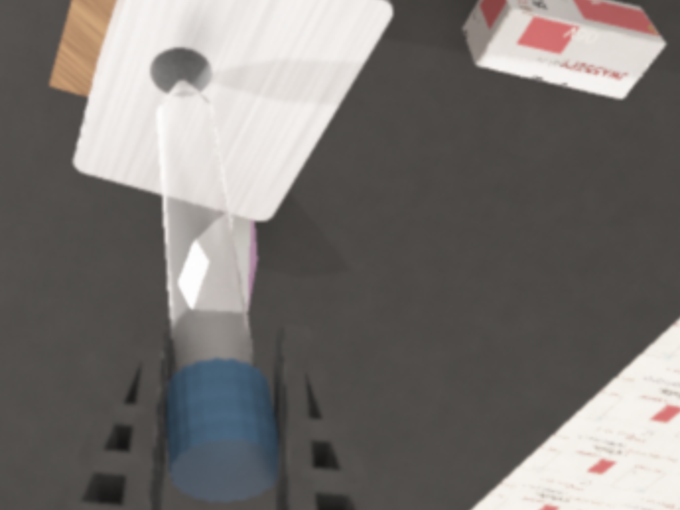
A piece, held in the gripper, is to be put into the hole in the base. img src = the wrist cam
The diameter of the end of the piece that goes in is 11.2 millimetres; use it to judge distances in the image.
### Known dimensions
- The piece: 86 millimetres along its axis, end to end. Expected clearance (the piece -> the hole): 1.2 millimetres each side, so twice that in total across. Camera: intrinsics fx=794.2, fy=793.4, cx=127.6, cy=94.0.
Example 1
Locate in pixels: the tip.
(182, 86)
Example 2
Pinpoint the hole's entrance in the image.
(180, 72)
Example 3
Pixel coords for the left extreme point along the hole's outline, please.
(149, 69)
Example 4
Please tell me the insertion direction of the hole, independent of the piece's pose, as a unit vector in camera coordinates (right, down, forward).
[0.12, -0.63, 0.77]
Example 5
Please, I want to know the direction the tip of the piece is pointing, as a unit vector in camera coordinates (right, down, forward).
[-0.01, -0.56, 0.83]
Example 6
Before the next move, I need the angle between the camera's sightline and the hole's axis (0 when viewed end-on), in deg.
37.7
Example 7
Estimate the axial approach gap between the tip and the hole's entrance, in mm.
4.0
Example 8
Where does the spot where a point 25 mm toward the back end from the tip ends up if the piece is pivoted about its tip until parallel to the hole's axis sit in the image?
(174, 168)
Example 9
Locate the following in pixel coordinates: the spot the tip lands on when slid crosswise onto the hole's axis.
(179, 84)
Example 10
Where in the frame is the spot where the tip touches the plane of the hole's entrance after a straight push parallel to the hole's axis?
(183, 74)
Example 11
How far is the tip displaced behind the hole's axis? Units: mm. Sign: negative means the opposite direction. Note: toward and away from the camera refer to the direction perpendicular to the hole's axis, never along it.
0.5
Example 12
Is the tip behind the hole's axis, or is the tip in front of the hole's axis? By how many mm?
0.5 mm behind
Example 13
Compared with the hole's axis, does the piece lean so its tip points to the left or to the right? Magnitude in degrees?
6.8° left
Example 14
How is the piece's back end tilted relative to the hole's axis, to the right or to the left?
Right
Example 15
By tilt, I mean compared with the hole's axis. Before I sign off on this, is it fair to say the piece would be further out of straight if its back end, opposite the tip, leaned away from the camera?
No
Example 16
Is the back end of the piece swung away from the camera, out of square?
No
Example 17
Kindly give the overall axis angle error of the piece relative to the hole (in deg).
8.7
